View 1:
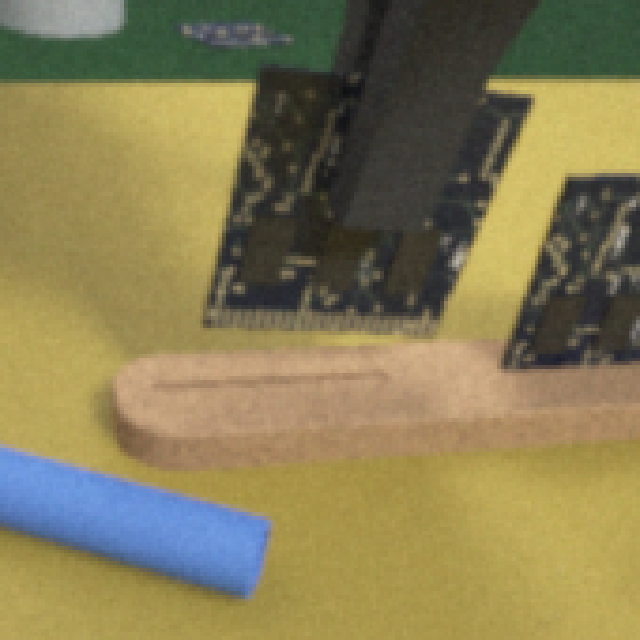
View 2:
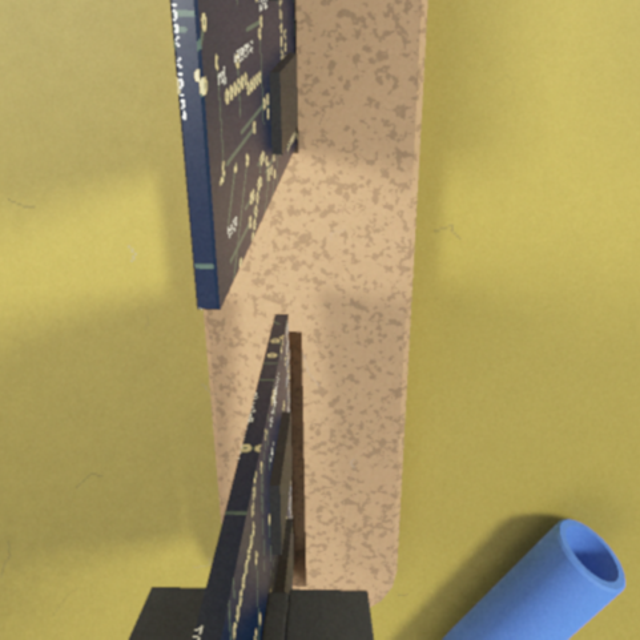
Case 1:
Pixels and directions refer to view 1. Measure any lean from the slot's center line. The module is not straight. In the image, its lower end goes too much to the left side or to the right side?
left
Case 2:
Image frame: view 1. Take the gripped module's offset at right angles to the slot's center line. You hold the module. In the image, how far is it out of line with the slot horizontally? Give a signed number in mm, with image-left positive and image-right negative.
-7.6 mm
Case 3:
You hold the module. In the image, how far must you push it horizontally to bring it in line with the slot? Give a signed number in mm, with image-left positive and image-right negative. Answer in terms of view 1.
+7.6 mm
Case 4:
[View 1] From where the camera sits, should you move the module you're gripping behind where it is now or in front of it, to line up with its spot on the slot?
In front
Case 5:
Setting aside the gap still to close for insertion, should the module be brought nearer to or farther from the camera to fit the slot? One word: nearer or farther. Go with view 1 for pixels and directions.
nearer
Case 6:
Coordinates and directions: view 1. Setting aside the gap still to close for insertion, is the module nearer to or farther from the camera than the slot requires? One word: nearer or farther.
farther
